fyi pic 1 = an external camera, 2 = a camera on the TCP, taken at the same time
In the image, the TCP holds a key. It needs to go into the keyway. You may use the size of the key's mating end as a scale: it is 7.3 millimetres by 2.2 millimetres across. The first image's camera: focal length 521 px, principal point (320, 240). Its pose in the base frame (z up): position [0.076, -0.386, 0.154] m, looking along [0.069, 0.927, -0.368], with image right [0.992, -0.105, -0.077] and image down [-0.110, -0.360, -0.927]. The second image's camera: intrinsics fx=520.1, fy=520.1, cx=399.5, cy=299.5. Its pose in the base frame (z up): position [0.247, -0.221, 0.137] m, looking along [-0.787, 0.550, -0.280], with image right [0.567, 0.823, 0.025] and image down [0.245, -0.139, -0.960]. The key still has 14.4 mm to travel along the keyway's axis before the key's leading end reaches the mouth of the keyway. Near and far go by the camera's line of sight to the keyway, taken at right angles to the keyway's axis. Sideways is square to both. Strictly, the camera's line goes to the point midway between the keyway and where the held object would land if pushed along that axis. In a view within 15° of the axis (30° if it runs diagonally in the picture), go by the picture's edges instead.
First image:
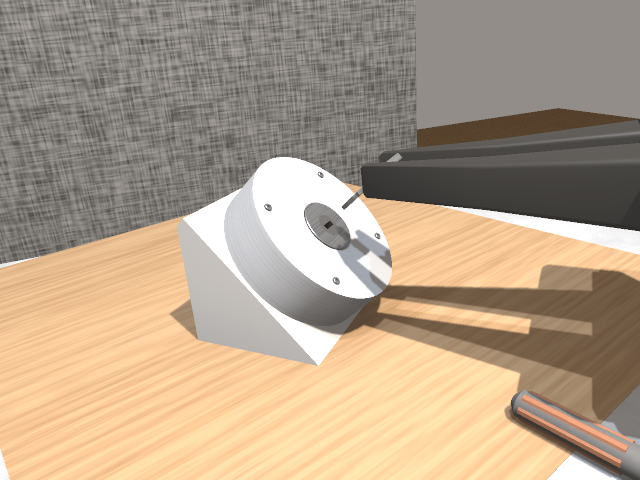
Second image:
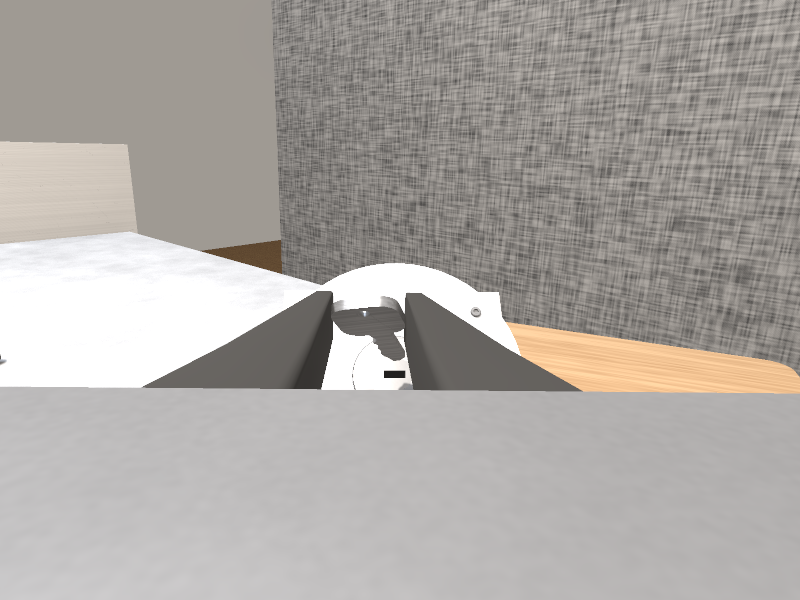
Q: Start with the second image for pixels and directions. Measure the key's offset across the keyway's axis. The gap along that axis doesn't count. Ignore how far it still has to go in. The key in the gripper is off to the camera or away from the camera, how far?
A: Away from the camera, 1.0 mm.
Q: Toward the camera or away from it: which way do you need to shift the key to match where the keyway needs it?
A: Toward
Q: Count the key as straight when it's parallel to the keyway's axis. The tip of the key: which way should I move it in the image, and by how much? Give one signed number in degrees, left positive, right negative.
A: 16°
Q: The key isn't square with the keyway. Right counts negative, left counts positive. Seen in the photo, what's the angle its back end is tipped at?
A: 16°
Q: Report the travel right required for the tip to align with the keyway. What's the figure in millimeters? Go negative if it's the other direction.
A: 0.2
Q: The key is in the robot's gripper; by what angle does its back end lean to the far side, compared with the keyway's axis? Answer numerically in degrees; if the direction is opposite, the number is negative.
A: -4
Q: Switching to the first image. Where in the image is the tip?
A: (343, 207)
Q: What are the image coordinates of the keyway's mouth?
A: (328, 224)
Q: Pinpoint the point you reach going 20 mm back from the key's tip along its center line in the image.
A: (364, 188)
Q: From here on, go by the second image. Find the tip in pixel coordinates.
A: (396, 357)
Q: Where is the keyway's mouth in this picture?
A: (394, 374)
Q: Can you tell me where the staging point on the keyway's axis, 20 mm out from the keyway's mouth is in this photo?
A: (397, 354)
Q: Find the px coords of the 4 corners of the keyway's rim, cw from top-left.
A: (383, 370), (405, 370), (405, 377), (383, 378)
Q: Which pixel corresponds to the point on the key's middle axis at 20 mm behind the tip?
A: (382, 336)
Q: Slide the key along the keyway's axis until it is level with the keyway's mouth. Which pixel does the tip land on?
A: (394, 371)
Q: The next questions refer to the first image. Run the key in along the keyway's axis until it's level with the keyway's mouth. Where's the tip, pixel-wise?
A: (327, 223)
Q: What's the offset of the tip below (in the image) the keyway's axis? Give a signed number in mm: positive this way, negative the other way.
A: -1.0
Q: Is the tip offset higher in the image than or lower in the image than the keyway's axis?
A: Higher
